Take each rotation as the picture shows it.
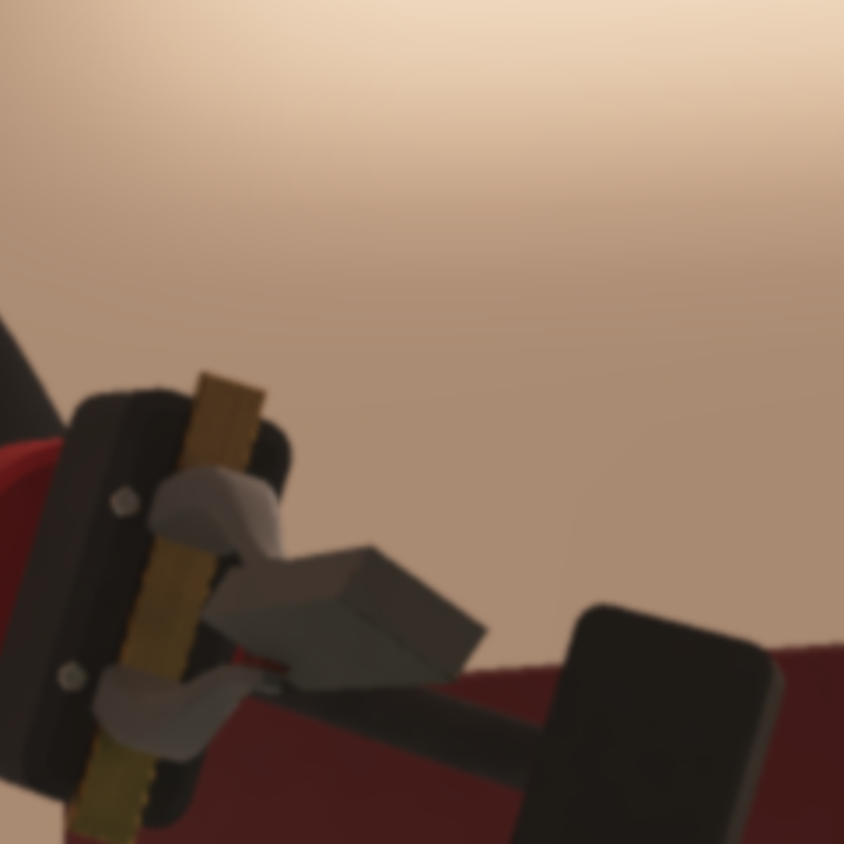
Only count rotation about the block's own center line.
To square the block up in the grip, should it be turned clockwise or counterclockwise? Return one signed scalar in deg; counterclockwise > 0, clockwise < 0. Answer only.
19
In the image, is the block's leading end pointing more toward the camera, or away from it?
Toward
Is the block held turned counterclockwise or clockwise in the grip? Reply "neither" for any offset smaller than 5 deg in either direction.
Clockwise
